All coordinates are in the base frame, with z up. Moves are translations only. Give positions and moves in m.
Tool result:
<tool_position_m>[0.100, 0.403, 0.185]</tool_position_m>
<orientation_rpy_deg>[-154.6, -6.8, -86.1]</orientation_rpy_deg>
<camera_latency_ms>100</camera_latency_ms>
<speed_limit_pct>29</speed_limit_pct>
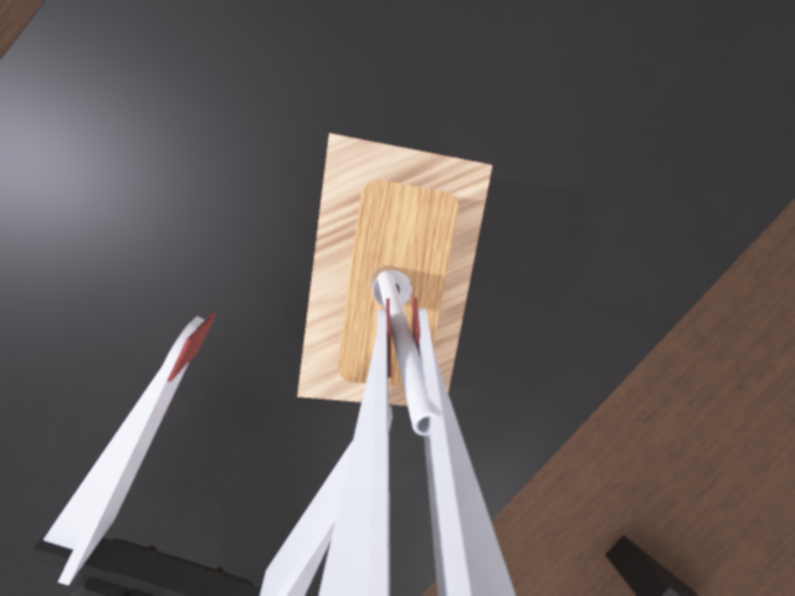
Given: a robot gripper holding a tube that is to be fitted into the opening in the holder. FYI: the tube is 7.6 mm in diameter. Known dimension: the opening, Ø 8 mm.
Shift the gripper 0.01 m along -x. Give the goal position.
[0.090, 0.403, 0.185]
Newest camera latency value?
100 ms
